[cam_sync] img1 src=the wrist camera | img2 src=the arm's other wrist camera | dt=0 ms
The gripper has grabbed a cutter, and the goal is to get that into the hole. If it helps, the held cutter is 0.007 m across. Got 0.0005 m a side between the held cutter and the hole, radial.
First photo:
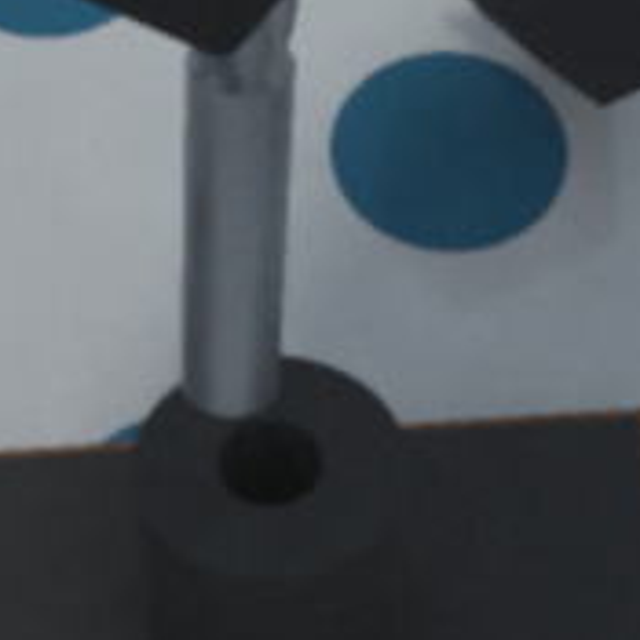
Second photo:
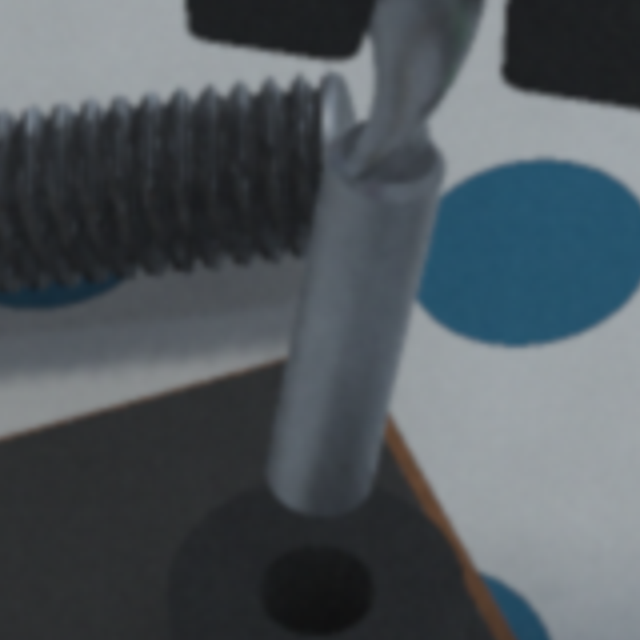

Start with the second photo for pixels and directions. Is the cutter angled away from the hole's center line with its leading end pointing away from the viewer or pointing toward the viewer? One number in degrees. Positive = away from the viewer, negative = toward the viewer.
1
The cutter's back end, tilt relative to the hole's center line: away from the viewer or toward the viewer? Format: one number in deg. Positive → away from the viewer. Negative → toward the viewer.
-1
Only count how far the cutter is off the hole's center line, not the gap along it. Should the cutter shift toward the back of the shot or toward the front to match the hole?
Toward the front
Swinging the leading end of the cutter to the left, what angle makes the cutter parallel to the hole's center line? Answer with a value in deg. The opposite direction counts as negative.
-8
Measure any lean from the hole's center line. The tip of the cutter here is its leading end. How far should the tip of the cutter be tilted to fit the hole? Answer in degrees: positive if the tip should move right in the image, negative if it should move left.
+8°
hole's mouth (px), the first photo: [269, 462]
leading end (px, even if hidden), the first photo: [229, 388]
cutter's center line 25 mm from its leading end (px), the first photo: [238, 110]
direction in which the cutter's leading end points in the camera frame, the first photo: [-0.02, 0.74, 0.67]
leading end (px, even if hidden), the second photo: [317, 482]
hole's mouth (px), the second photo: [316, 590]
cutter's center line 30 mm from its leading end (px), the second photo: [390, 145]
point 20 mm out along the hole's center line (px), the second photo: [317, 386]
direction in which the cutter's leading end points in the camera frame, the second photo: [-0.16, 0.66, 0.74]
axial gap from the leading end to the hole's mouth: 7.8 mm
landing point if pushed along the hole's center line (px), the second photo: [317, 557]
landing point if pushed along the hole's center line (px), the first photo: [232, 453]
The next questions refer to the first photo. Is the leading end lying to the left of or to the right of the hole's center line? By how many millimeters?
left, 2.7 mm
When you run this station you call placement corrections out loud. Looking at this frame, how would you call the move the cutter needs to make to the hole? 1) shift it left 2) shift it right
2
